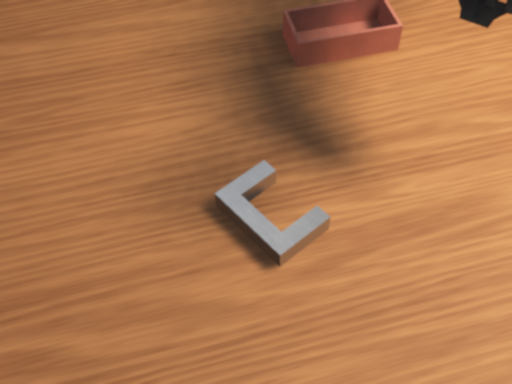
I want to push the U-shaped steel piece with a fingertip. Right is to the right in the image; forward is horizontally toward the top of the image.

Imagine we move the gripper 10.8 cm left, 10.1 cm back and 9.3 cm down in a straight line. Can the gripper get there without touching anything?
Yes.
